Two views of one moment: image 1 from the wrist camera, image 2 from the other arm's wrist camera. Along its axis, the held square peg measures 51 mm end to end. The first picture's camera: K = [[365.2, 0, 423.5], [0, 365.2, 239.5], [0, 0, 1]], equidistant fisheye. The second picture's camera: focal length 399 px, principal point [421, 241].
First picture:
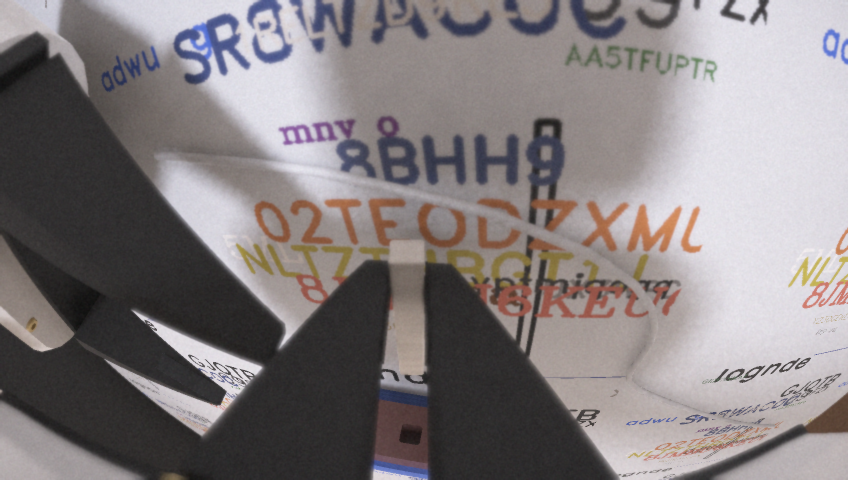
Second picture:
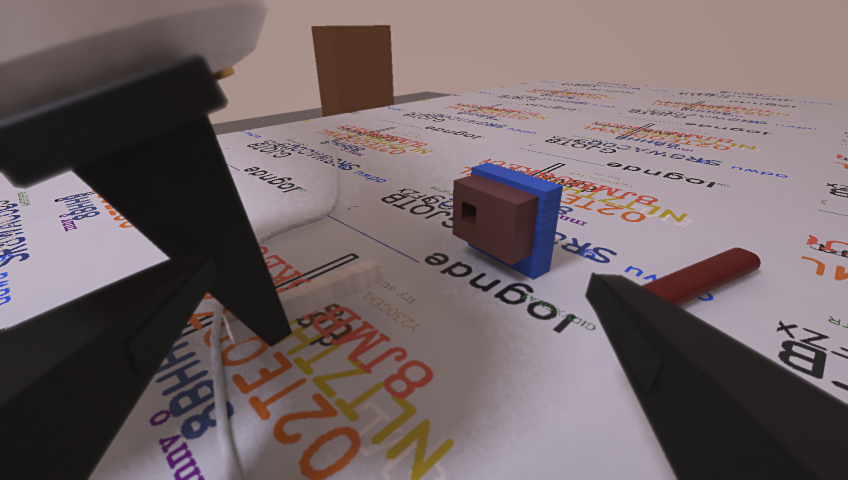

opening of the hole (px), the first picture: [410, 434]
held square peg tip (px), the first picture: [412, 364]
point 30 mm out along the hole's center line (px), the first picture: [408, 408]
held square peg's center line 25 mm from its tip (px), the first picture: [409, 320]
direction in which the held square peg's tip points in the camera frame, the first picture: [0.00, 0.74, 0.67]
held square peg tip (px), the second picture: [377, 270]
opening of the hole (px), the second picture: [468, 213]
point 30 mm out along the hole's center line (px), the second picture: [409, 234]
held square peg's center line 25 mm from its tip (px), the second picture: [312, 296]
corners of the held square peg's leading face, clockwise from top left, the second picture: [370, 258], [381, 263], [384, 283], [373, 277]
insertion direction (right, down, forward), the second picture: [0.79, -0.30, 0.53]
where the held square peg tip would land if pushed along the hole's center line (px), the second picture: [468, 235]
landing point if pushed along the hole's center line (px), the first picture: [414, 413]
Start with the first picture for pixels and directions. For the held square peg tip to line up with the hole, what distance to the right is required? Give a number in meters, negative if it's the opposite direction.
-0.002
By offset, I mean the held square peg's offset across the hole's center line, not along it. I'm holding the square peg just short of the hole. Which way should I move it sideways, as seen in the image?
Left.
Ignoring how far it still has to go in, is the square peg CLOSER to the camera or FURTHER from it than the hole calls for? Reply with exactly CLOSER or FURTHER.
FURTHER
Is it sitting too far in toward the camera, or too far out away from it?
Too far out away from it
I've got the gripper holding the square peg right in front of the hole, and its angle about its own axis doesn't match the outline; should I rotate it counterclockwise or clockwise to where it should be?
Rotate it 9° clockwise.
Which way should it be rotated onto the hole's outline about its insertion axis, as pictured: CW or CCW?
CW
